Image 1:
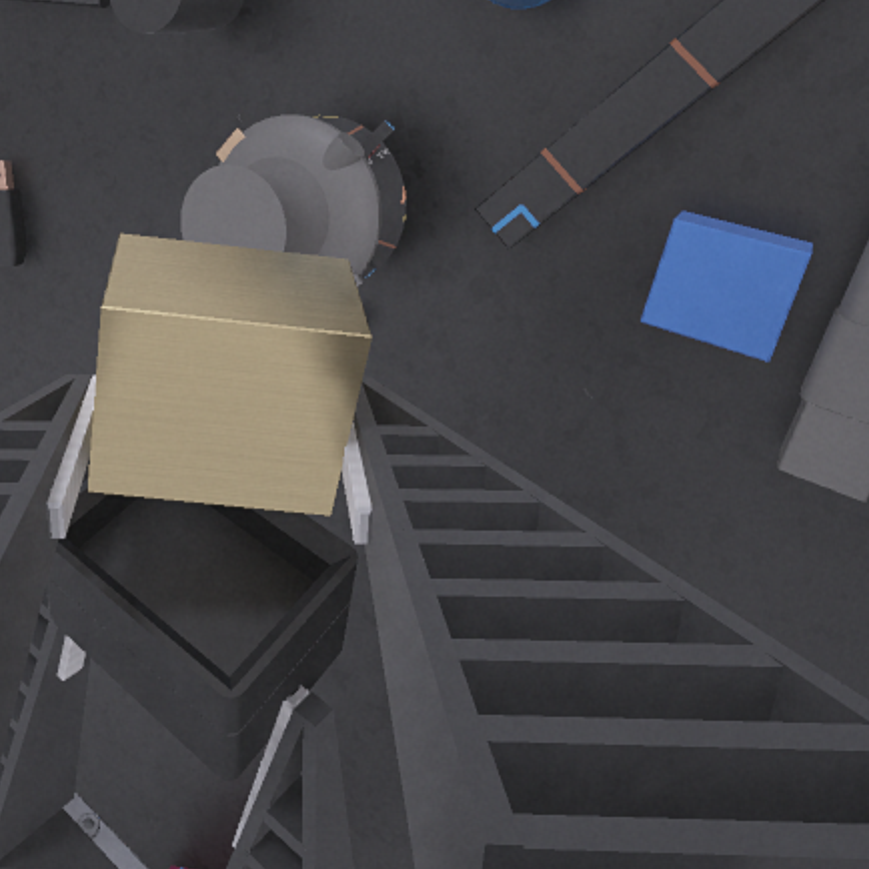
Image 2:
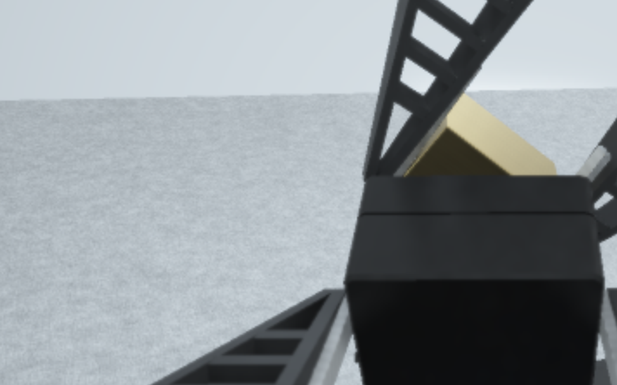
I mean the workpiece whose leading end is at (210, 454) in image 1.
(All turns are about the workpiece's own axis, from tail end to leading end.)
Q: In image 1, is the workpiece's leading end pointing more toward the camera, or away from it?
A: Away
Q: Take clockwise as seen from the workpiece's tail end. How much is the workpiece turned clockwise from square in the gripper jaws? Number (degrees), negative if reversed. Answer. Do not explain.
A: -2
